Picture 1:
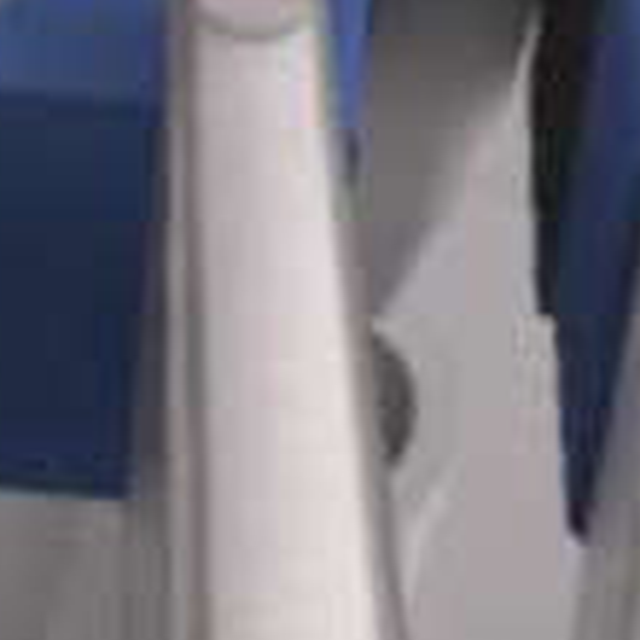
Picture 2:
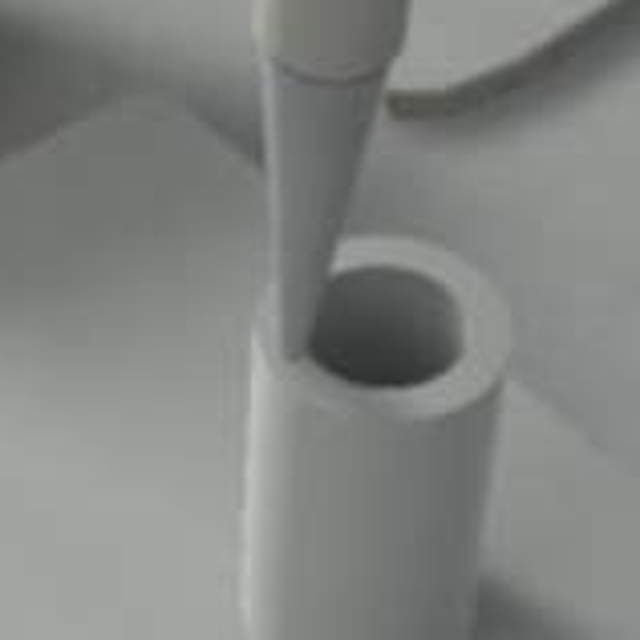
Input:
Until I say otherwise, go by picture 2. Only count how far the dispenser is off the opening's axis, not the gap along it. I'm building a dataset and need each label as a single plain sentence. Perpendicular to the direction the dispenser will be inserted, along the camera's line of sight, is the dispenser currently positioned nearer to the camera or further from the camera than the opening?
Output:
It is positioned nearer to the camera.
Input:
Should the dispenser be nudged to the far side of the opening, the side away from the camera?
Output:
Yes
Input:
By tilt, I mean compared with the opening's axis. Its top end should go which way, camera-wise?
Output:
Toward the camera.
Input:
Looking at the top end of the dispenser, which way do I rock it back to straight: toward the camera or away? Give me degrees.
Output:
Toward the camera, 2°
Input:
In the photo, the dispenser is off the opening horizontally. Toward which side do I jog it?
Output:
The right side
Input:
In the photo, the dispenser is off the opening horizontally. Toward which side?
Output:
The left side
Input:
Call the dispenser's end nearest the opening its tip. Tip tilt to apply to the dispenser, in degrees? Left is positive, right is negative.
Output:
-2°
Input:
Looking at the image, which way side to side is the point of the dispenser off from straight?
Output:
Left
